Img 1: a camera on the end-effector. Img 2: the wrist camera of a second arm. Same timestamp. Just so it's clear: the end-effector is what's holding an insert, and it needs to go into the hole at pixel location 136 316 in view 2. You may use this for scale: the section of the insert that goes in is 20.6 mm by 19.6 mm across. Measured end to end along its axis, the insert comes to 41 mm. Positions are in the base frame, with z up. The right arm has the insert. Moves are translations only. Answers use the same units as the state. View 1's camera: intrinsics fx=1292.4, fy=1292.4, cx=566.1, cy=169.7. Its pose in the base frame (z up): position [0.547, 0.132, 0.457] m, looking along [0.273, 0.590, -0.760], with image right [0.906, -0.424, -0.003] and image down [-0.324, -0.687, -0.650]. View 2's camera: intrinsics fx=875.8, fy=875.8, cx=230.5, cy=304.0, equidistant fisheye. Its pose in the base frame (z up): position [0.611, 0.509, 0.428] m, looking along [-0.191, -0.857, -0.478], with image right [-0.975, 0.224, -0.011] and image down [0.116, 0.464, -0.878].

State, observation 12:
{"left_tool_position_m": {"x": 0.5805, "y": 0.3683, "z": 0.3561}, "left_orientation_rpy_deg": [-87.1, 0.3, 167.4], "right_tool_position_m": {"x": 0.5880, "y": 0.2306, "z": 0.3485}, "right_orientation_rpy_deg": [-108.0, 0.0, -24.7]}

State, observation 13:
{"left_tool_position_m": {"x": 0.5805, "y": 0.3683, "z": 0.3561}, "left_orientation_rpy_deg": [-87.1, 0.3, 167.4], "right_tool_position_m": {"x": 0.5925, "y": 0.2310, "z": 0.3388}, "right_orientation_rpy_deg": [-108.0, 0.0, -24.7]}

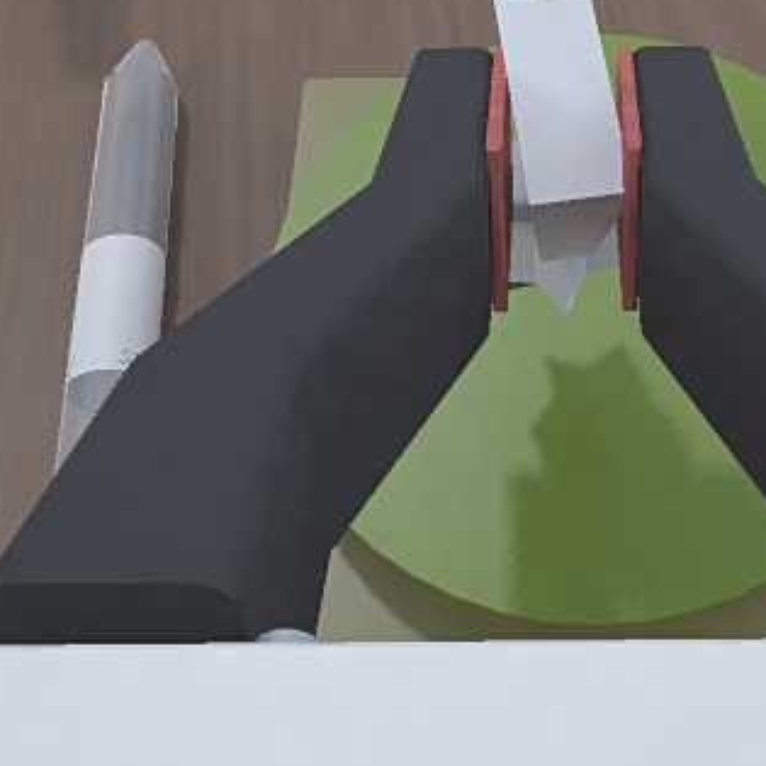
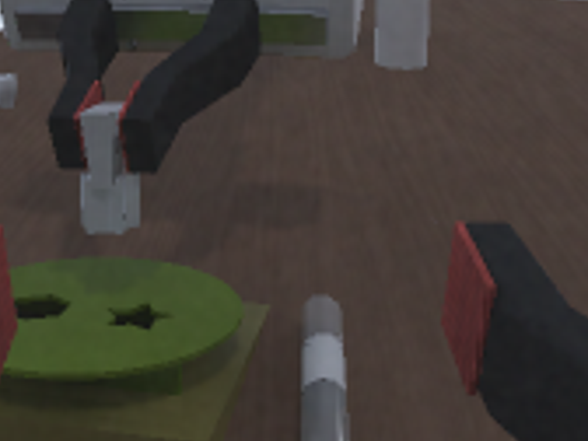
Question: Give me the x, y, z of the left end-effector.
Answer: {"x": 0.5805, "y": 0.3683, "z": 0.3561}
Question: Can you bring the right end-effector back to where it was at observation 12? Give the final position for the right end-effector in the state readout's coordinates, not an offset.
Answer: {"x": 0.5880, "y": 0.2306, "z": 0.3485}
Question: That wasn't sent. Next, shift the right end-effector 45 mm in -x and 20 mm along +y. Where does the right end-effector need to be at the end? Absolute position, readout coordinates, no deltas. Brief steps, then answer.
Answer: Now at {"x": 0.5925, "y": 0.2310, "z": 0.3388}
Move by {"x": -0.0450, "y": 0.0200, "z": 0.0000}
x: 0.5925 - 0.0450 = 0.5475
y: 0.2310 + 0.0200 = 0.2510
z: 0.3388 + 0.0000 = 0.3388
=> {"x": 0.5475, "y": 0.2510, "z": 0.3388}
